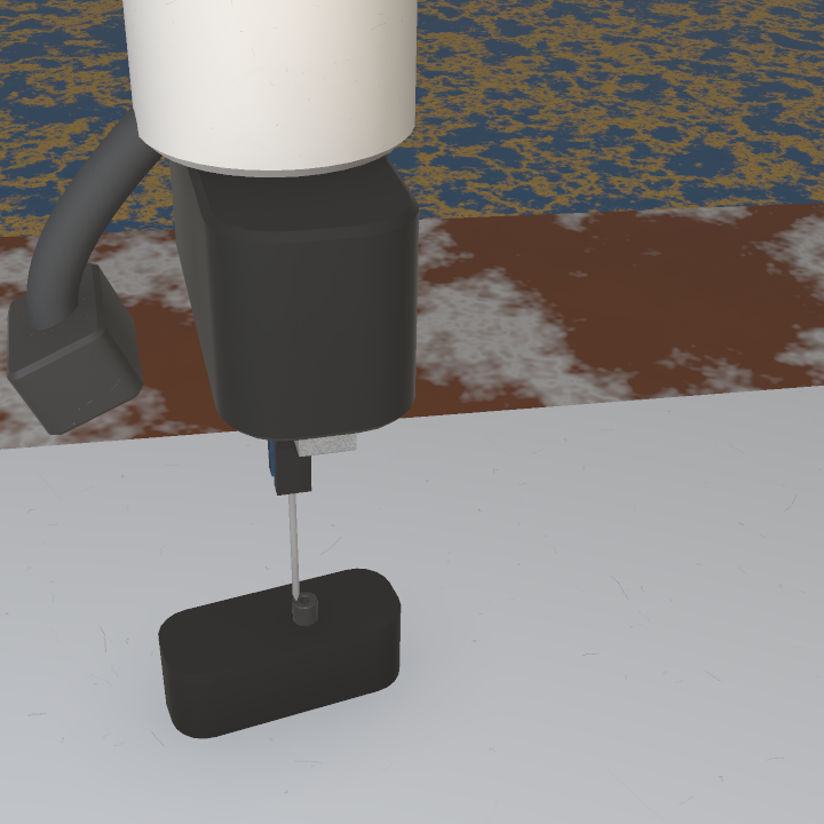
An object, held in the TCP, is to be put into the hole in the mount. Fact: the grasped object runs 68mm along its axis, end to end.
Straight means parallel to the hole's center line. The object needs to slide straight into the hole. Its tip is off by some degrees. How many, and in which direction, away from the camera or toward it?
6 degrees, away from the camera.
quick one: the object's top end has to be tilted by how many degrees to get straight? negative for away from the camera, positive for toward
-6°
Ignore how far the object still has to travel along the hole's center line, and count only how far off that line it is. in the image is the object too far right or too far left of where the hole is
too far left
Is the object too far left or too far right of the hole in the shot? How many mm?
Left, 3 mm
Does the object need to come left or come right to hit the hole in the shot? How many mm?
Right, 3 mm
